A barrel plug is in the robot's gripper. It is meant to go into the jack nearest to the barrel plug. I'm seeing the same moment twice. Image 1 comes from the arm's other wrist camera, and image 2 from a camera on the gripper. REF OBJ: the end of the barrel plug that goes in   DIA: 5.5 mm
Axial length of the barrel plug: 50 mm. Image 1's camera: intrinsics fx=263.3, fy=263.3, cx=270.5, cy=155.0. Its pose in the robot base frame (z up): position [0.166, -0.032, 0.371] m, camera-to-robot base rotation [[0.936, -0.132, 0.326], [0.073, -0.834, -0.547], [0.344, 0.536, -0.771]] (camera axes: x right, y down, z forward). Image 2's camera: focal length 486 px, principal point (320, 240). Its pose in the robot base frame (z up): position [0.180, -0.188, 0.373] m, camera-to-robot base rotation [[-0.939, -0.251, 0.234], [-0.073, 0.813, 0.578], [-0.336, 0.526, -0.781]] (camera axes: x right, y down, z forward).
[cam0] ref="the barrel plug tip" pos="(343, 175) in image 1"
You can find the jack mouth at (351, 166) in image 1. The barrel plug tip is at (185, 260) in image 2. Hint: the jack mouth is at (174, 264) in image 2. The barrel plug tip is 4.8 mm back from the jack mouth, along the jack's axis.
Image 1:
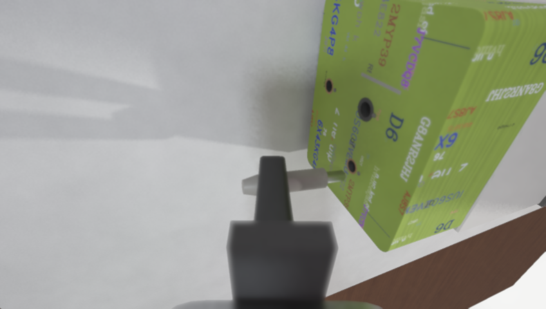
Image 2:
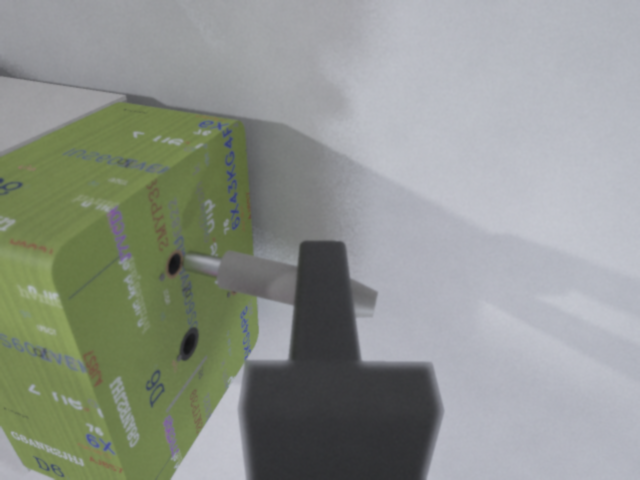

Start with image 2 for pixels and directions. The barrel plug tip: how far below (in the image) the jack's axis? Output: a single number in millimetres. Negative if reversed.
-1.8

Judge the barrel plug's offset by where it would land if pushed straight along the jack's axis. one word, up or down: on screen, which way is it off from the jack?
up

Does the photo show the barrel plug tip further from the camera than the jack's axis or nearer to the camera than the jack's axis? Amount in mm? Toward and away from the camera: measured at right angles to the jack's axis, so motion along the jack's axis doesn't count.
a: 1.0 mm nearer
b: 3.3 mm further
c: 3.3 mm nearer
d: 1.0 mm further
c

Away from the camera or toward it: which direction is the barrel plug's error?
Toward the camera.

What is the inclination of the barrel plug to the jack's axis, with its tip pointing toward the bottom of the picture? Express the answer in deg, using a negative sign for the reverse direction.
1

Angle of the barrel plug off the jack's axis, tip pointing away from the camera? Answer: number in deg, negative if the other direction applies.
-6
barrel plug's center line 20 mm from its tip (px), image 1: (305, 179)
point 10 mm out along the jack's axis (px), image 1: (334, 170)
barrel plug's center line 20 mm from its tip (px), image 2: (258, 277)
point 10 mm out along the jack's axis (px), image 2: (207, 272)
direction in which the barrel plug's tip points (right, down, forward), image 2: [-0.96, -0.21, 0.16]
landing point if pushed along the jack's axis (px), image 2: (169, 256)
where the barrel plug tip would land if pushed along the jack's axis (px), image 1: (351, 173)
